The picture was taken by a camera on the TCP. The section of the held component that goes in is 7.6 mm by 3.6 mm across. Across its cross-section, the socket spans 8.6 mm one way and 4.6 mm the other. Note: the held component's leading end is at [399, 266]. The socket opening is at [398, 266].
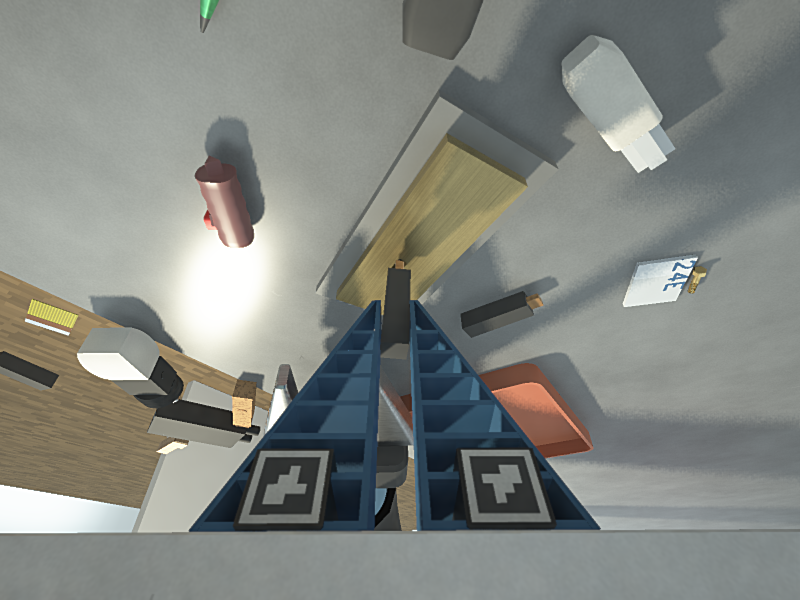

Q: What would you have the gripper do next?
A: Tilt the held component's rear end 2° right, pivoting on its tip. Twist it 25° clockwise, as seen from its rear end. Shift the held component 2 mm away from the camera. Then slide it straight in.
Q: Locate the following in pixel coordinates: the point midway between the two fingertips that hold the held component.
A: [395, 311]
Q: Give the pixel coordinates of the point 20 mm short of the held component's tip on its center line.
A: [396, 304]
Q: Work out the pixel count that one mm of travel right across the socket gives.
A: 2.4
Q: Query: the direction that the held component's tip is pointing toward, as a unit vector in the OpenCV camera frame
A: [0.05, -0.78, 0.63]
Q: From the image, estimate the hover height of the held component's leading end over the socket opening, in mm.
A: 2
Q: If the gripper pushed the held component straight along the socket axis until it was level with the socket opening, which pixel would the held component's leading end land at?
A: [399, 263]
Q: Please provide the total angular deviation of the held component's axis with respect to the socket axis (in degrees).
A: 2
